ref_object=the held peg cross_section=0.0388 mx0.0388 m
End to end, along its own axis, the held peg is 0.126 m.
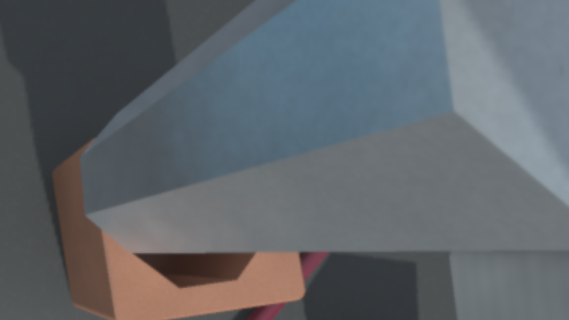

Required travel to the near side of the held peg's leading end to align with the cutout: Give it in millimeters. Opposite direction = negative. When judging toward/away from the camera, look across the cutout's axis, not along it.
-10.3

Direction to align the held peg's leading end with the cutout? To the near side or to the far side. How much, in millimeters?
10.3 mm to the far side

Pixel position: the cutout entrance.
[196, 214]

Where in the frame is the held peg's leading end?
[151, 181]

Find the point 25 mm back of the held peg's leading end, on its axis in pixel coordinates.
[186, 168]

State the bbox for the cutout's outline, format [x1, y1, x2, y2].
[124, 142, 268, 287]

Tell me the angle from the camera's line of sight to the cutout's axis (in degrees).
22.3

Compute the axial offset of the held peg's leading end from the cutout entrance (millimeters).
1.3

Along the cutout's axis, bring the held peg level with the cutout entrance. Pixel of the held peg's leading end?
[150, 181]

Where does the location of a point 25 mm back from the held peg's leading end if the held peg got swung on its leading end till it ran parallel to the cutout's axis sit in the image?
[186, 168]
